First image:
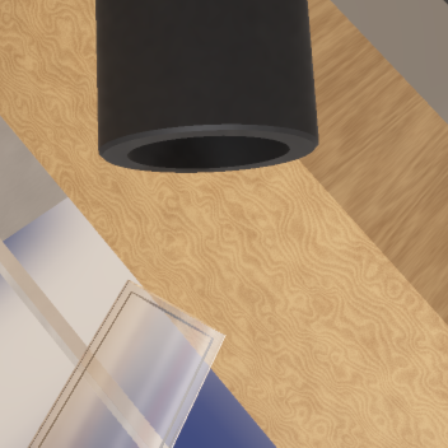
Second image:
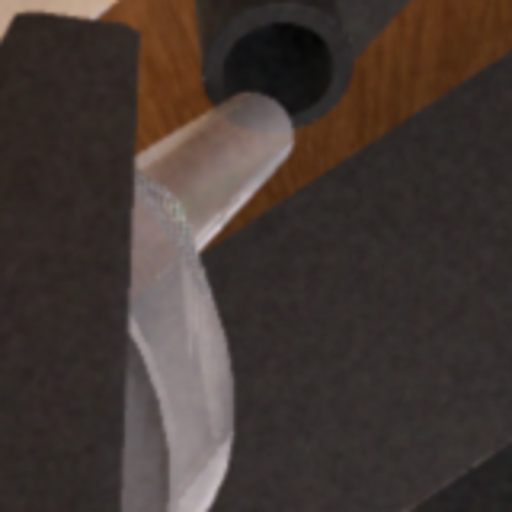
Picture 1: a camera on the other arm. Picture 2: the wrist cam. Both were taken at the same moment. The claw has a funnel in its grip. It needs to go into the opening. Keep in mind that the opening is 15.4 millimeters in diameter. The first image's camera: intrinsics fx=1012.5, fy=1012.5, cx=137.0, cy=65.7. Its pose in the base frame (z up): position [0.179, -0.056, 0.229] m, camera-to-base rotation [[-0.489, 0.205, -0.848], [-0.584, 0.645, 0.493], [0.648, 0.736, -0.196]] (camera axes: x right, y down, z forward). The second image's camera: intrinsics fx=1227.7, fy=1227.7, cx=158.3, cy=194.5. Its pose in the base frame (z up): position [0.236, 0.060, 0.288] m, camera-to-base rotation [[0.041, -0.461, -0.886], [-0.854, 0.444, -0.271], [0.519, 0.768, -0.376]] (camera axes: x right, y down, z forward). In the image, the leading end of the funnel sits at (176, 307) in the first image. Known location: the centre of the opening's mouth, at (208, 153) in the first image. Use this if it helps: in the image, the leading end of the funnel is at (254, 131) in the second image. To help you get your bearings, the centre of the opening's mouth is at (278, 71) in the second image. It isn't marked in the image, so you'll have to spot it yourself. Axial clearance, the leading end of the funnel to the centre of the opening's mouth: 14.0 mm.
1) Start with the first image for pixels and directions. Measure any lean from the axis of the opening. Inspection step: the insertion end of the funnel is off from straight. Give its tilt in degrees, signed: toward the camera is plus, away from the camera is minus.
4°
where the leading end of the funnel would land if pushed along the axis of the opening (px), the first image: (170, 160)
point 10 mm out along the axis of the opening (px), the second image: (286, 112)
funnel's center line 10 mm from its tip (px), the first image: (124, 404)

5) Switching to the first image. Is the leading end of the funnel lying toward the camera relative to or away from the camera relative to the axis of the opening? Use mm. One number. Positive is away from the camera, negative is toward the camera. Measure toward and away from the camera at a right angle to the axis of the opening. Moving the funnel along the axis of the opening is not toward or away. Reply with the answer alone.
2.6
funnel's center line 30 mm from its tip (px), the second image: (149, 216)

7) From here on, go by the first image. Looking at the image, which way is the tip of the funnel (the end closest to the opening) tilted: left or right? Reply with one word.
right

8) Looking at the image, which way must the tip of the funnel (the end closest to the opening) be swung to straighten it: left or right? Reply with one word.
left
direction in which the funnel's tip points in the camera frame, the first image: [0.49, -0.86, 0.17]
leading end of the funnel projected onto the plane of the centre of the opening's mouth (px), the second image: (245, 73)
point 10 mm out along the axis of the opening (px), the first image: (213, 260)

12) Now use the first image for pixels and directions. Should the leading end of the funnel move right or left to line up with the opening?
right

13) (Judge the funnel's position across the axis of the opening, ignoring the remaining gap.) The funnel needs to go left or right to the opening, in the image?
Right

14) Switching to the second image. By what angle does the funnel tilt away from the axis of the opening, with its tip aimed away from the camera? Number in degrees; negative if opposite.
20
